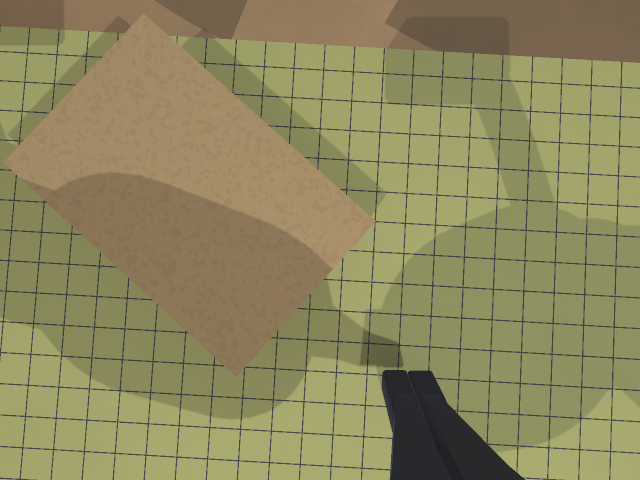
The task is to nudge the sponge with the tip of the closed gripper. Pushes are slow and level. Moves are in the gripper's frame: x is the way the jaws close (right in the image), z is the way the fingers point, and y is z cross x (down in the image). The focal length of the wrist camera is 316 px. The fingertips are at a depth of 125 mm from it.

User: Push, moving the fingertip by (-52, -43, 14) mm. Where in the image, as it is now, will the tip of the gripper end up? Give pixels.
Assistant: (277, 264)

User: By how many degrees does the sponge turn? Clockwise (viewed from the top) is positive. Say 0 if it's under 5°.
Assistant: 0

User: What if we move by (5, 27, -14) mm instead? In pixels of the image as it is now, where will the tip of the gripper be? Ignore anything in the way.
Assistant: (422, 464)
